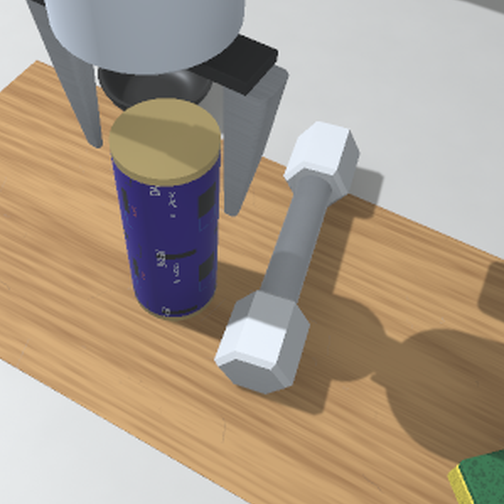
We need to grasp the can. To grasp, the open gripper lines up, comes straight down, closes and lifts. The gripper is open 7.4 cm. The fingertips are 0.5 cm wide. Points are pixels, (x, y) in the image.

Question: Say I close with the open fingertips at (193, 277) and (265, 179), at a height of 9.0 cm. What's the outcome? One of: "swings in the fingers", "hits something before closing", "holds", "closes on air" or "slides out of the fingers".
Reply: closes on air
